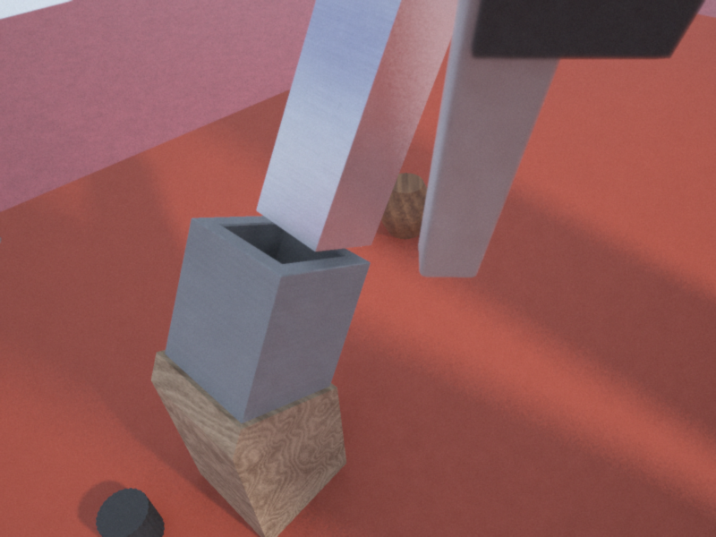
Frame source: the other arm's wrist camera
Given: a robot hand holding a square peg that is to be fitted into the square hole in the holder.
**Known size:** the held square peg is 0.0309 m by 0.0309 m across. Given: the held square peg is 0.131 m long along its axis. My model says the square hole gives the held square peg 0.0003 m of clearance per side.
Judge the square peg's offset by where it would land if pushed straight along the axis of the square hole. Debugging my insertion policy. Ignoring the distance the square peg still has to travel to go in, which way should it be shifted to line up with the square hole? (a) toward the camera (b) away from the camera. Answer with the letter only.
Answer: a
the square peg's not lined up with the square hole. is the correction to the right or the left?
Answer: to the left
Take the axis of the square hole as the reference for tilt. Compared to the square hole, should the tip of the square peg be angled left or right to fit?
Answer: Right.
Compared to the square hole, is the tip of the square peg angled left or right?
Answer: Left.
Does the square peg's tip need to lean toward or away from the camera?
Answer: It needs to lean toward the camera.
